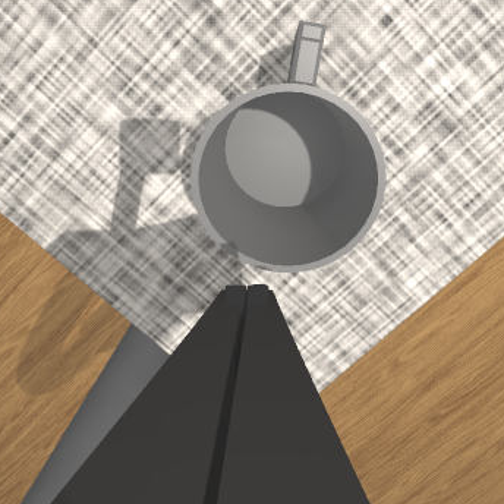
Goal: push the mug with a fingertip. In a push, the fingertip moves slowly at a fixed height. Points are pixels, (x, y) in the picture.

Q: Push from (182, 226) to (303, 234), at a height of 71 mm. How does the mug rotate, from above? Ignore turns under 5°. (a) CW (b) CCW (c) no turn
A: b
